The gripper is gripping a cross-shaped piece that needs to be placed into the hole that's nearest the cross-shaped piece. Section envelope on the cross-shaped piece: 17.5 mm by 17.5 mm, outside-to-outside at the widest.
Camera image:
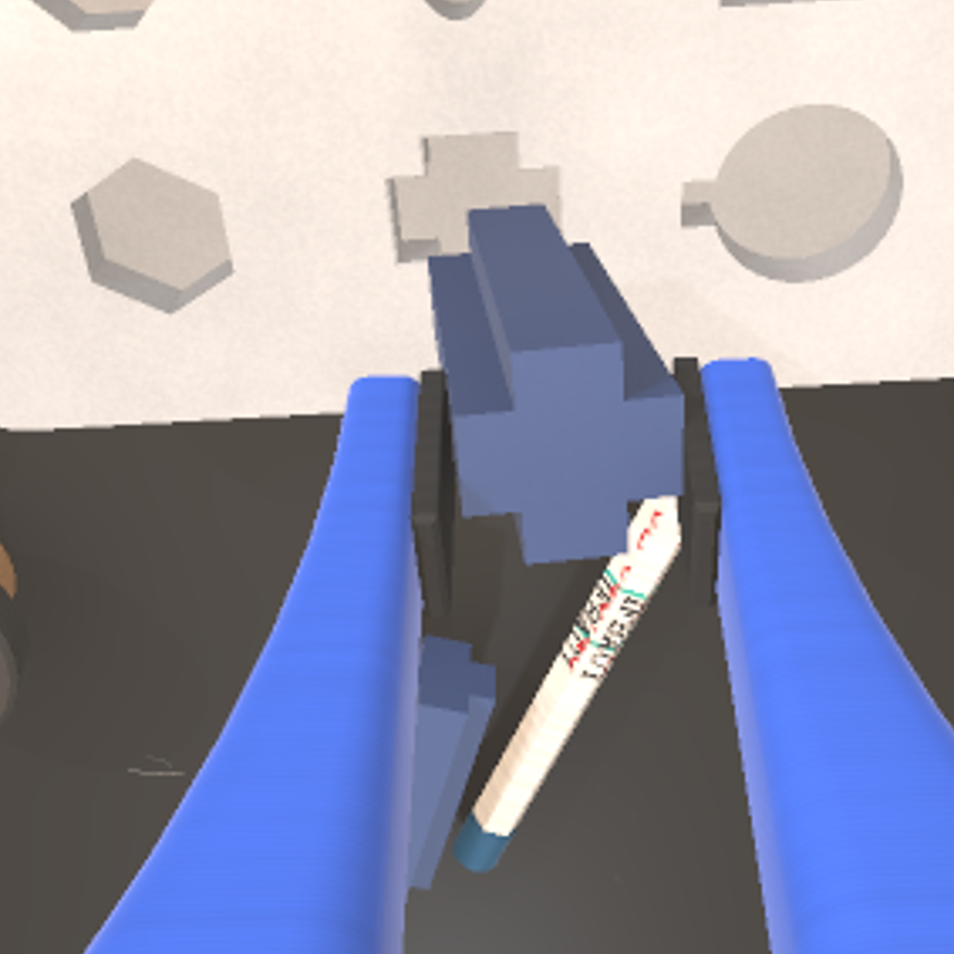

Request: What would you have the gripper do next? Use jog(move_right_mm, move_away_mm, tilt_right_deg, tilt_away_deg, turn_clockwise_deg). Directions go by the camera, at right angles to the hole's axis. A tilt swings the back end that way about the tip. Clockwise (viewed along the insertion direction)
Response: jog(-4.2, -0.3, -5, 12, -1)
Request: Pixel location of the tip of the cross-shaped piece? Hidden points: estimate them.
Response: (510, 287)
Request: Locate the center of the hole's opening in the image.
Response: (476, 218)
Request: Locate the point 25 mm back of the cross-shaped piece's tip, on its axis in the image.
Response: (535, 356)
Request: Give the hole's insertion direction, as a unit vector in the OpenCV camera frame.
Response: [0.01, -0.60, 0.80]
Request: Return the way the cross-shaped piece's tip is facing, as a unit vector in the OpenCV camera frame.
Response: [-0.09, -0.42, 0.91]
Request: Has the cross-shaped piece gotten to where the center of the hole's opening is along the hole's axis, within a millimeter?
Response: no
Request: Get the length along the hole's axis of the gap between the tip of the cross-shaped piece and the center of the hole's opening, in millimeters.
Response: 17.0
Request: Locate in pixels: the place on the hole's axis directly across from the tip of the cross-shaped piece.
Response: (472, 282)
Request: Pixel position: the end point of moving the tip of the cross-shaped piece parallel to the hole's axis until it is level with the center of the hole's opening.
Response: (511, 221)
